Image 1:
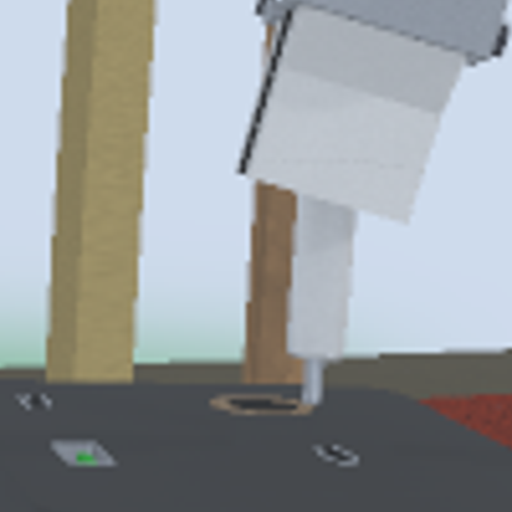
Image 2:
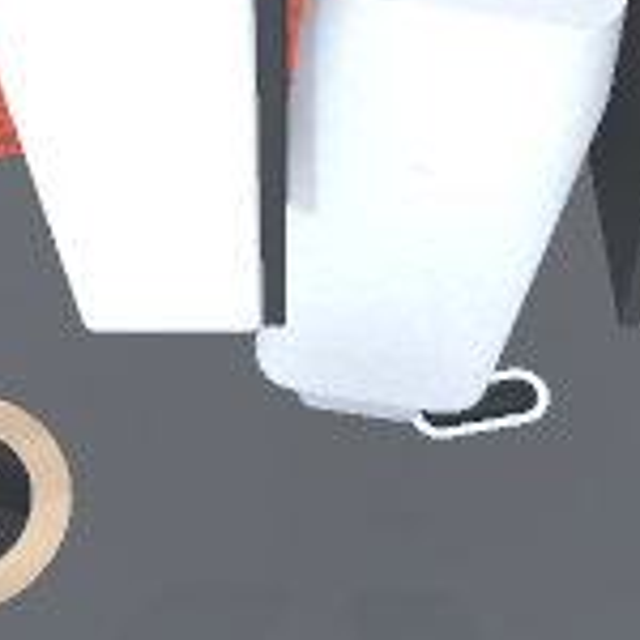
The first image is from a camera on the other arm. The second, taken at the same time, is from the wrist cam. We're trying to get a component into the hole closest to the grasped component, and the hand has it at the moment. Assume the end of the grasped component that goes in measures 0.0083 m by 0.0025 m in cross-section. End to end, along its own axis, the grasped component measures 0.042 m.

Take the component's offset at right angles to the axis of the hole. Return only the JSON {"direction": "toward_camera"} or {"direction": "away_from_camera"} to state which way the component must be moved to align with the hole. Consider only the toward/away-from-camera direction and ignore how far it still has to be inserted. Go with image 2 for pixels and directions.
{"direction": "away_from_camera"}

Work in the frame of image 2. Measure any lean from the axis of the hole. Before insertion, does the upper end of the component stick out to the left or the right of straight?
right

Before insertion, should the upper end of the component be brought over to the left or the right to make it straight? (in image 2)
left

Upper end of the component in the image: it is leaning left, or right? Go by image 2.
right

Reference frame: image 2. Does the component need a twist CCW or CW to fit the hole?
It needs a 20° twist CCW.

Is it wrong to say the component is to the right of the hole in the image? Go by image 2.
Yes

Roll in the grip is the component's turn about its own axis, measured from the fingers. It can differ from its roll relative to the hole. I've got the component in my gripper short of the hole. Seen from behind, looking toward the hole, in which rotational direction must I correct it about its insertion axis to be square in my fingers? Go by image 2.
Counter-clockwise
